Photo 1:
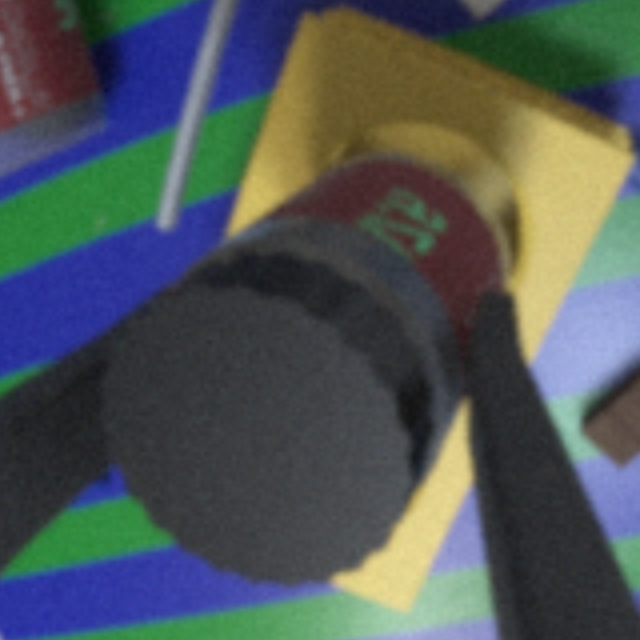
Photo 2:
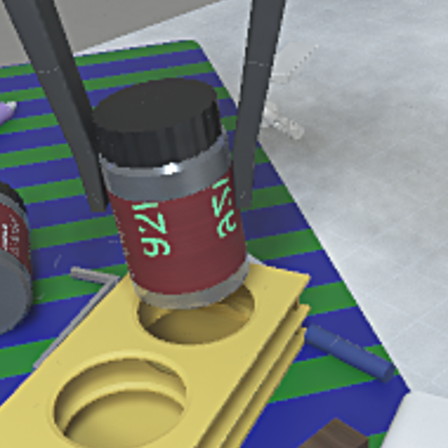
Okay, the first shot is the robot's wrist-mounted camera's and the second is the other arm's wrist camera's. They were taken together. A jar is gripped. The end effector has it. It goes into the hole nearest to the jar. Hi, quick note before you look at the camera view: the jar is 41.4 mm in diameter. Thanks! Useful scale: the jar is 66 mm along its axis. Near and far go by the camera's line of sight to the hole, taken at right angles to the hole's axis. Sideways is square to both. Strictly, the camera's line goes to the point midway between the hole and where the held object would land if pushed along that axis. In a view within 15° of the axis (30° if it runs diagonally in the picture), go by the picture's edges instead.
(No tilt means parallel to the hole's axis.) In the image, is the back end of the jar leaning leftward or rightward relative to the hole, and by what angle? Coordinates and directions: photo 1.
Leftward, 4.6°

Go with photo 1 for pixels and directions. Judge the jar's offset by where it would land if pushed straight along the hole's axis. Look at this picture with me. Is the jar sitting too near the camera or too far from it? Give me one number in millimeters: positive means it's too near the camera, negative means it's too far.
-1 mm

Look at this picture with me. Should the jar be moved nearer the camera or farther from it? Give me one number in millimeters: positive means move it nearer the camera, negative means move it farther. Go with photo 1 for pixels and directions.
+1 mm
